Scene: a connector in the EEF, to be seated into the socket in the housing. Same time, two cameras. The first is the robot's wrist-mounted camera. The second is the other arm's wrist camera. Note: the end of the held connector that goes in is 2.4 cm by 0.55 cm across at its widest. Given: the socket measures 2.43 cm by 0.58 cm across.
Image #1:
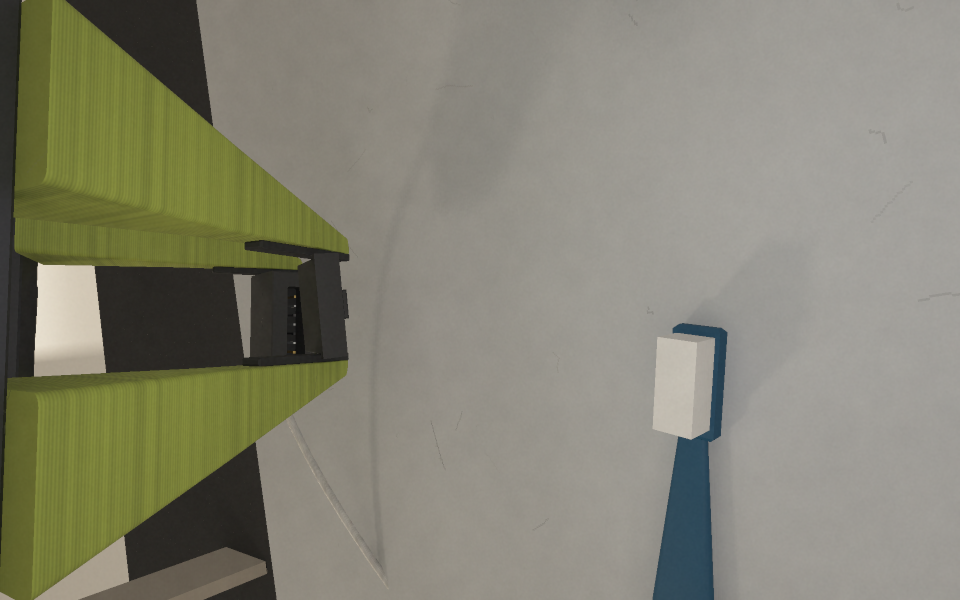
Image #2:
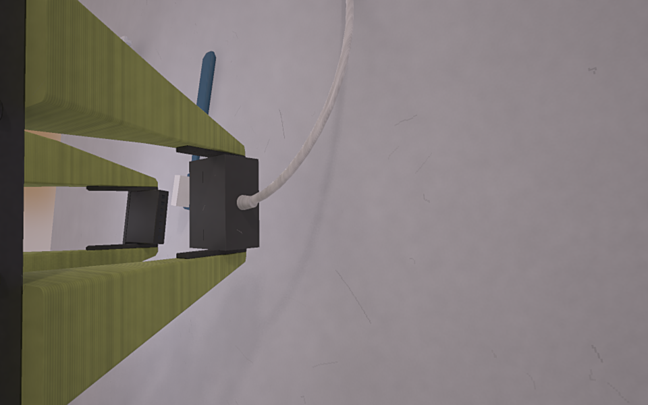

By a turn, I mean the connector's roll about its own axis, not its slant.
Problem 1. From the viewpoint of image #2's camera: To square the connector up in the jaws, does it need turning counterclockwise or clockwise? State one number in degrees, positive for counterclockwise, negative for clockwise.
6
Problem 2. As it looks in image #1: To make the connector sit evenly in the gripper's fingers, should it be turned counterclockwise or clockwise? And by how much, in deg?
6° clockwise
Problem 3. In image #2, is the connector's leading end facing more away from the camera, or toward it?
toward
